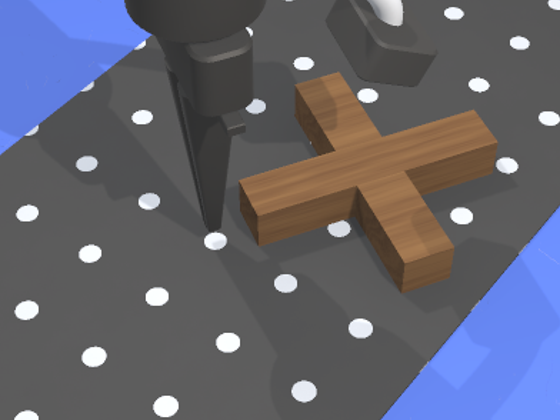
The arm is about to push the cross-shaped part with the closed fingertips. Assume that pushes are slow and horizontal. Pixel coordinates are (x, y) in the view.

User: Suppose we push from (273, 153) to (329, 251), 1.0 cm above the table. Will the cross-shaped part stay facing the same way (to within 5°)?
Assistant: No
